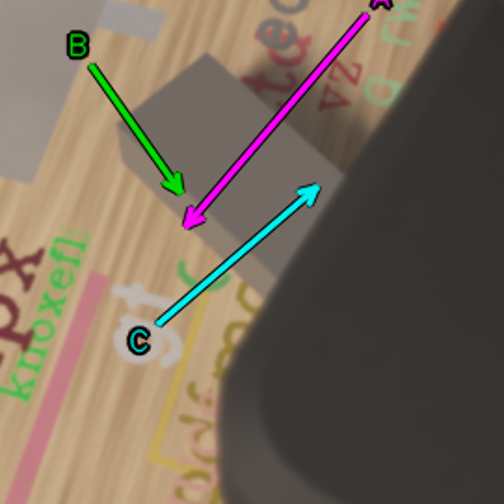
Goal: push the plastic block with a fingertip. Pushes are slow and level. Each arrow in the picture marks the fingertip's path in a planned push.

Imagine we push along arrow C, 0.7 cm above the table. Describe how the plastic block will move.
It slides, and turns counterclockwise by about 50° (seen from above).
